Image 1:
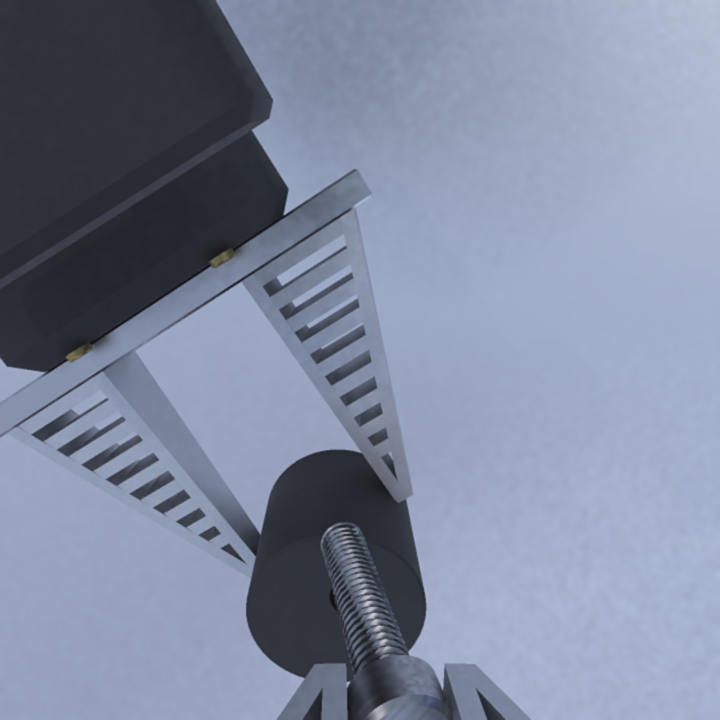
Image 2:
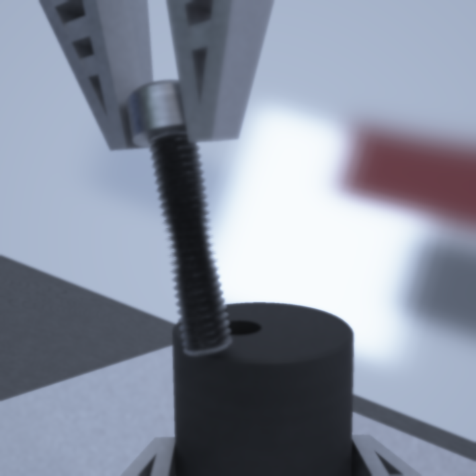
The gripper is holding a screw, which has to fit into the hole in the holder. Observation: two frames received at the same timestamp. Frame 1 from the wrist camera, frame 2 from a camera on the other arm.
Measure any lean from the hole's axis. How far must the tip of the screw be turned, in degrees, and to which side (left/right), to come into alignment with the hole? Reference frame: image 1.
11 degrees, right

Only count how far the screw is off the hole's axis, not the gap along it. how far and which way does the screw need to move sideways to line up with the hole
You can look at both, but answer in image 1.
2 mm right

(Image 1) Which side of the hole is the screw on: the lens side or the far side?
the lens side

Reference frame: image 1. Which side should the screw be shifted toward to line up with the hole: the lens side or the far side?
the far side
